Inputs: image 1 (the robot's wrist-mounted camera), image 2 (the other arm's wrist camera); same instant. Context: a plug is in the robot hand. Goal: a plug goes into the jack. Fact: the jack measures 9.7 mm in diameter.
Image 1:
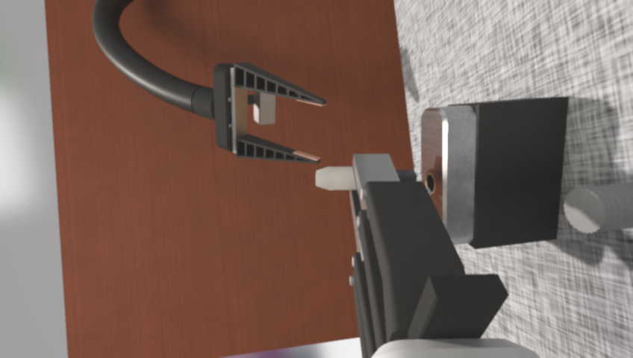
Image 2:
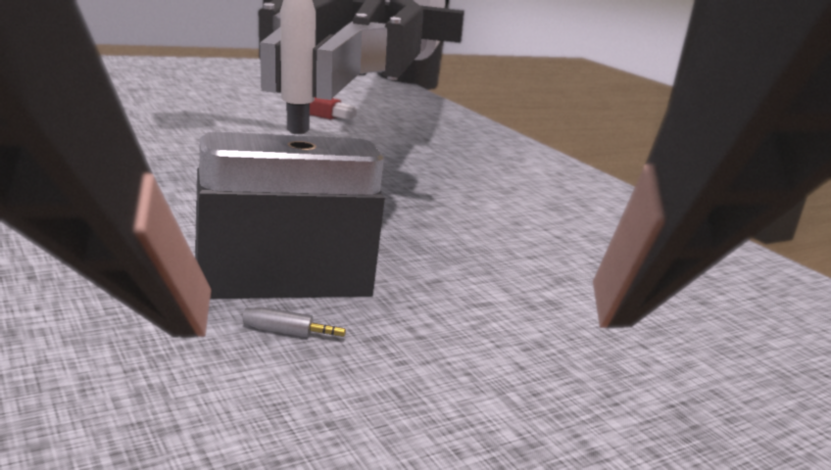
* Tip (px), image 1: [415, 177]
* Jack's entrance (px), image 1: [430, 183]
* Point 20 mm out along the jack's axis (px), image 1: [394, 186]
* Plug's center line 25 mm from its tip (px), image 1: [370, 178]
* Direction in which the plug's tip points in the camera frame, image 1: [1.00, 0.00, 0.03]
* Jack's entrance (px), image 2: [301, 145]
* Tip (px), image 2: [298, 132]
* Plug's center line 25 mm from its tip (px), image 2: [298, 71]
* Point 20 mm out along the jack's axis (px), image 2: [305, 97]
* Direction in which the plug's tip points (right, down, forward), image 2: [-0.07, 0.88, 0.46]
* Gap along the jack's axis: 6.9 mm
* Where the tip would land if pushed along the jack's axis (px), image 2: [296, 148]
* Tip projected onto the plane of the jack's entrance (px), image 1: [426, 176]
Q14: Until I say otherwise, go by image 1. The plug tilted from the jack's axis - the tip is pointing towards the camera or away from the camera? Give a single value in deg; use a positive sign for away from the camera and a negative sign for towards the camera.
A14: -3
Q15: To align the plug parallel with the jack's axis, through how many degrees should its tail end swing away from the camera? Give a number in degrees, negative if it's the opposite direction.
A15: -3
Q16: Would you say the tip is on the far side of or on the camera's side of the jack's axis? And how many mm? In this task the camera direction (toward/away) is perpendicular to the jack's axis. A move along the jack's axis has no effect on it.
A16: 3.6 mm to the far side
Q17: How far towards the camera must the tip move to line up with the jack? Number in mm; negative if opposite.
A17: 3.6
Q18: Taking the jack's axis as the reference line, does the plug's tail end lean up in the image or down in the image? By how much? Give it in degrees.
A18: 6° up
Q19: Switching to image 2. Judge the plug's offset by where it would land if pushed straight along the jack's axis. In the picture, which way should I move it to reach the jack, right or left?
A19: right
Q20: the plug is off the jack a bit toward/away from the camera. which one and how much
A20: toward, 4.8 mm
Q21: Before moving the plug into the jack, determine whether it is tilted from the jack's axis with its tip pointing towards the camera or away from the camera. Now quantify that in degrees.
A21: 5° away
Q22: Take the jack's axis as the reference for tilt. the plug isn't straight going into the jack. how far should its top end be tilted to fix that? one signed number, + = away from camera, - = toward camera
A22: +5°
